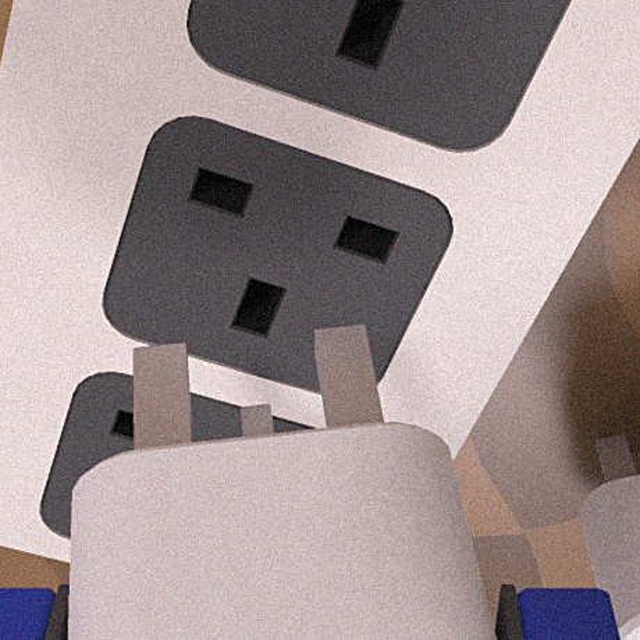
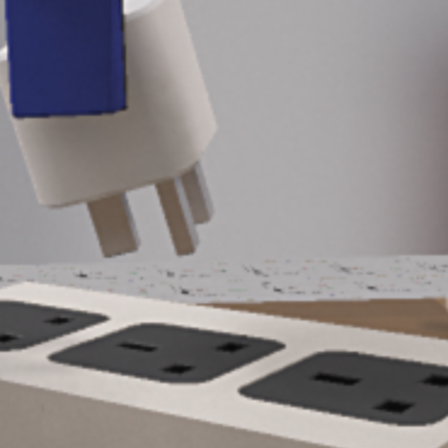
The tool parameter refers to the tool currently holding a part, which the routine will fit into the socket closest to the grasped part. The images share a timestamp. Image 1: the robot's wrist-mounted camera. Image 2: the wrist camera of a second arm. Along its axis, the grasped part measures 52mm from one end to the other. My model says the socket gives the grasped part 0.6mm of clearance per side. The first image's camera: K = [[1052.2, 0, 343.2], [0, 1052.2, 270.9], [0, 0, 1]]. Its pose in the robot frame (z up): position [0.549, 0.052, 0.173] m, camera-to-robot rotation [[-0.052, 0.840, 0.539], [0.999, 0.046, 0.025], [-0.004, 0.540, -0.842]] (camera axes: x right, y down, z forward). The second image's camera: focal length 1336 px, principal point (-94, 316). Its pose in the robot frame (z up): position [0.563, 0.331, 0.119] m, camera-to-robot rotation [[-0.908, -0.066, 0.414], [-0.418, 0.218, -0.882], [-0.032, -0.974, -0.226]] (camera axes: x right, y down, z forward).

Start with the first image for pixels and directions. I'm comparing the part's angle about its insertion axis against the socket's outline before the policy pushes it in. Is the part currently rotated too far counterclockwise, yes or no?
Yes.

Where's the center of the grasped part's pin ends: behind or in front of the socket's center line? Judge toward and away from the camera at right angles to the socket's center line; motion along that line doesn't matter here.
Behind

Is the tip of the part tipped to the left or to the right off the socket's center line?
Left

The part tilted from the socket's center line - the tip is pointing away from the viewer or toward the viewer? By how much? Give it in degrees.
15° toward
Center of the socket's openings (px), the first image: (273, 269)
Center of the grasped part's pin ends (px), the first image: (254, 387)
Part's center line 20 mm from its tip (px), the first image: (268, 525)
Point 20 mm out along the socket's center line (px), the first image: (264, 351)
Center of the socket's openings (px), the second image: (167, 350)
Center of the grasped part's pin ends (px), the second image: (155, 244)
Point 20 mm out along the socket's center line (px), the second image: (168, 263)
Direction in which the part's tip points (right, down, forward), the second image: [0.34, 0.91, 0.25]
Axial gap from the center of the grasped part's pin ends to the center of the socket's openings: 23.8 mm
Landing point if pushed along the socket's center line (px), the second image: (154, 348)
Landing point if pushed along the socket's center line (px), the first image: (266, 286)

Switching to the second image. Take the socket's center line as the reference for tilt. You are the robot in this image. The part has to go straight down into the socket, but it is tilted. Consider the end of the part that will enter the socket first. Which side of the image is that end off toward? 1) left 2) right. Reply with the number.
2

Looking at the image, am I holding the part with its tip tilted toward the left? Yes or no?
No
